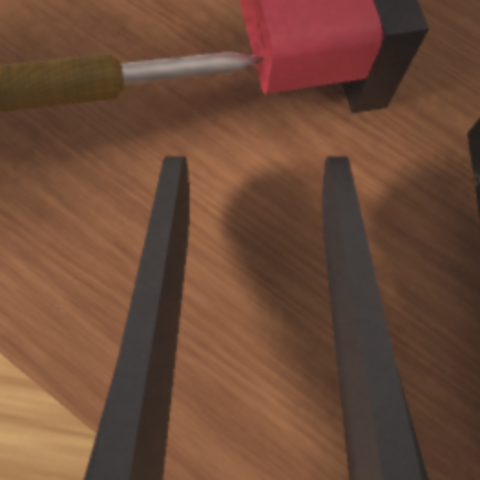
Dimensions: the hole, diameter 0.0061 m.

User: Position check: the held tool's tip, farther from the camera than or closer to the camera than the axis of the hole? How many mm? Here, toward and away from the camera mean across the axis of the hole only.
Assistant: Hard to tell from this view: somewhere between 8.0 mm closer and 3.0 mm farther. I'd look again from closer, or from another side.

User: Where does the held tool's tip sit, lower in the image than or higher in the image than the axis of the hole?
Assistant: lower

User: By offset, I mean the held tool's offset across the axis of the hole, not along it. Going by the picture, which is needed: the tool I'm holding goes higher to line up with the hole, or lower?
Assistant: higher

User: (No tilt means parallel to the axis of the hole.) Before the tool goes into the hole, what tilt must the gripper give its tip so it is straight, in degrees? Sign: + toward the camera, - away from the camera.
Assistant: +4°

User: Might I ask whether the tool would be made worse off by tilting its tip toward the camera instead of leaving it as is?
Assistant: No

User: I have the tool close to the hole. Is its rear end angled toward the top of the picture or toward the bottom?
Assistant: Top

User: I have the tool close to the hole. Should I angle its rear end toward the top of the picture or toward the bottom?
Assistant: Bottom

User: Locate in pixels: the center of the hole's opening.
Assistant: (259, 38)

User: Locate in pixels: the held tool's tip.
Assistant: (263, 59)

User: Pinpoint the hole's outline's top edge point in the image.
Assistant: (258, 26)

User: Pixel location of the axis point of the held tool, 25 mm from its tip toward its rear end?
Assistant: (165, 70)

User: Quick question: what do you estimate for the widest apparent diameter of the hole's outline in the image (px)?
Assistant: 24

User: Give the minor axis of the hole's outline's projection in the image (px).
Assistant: 5

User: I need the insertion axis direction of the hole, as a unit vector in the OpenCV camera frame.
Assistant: [0.97, -0.16, 0.16]

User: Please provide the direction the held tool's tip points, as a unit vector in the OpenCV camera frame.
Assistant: [0.96, -0.14, 0.23]

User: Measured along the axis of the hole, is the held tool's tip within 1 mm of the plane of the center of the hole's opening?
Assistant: yes

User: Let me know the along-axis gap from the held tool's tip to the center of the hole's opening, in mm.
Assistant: 0.2

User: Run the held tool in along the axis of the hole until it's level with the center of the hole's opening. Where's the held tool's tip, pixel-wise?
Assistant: (263, 59)

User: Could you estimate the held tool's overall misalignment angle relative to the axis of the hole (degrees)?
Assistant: 4
